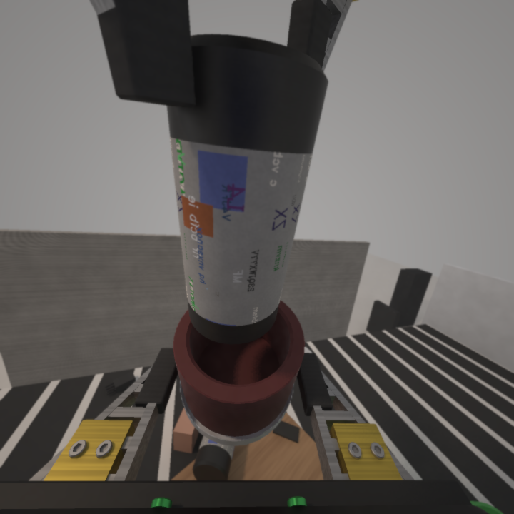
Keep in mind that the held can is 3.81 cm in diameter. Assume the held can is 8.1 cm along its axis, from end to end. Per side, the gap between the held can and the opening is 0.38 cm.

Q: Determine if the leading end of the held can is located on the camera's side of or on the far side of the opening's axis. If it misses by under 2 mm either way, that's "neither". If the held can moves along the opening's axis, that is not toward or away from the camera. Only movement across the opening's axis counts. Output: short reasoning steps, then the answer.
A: Leading end at [234, 308], opening at [241, 329]
Gap along the axis ≈ 9.9 mm
Pushed straight in, it lands at [233, 323]
Its miss has a component of 6.4 px away from the camera
Scale that way ≈ 1.8 px/mm
Offset = 6.4 / 1.8 = 3.6 mm
Final answer: Far side
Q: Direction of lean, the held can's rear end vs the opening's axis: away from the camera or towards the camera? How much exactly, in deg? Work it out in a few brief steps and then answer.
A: If it were straight, the held can would be seen about 42° from end-on
It's seen about 43° from end-on
Its rear end leans 43 - 42 = 1° away from the camera, so its leading end points towards the camera
Final answer: Away, 1°
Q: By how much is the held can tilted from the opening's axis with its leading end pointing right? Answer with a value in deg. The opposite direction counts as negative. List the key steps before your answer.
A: Leading end at [234, 308]
50 mm back along its center line: [240, 196]
If it were straight, that would be at [237, 197]
The difference has a component of 3.6 px right
At about 3.2 px/mm, that's 3.6 / 3.2 = 1.1 mm
Its rear end leans asin(1.1 / 50) = 1° that way, so its leading end points left
Final answer: -1
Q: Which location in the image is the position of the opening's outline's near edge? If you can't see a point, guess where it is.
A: [239, 383]
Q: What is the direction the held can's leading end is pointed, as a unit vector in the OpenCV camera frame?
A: [-0.10, 0.85, 0.52]
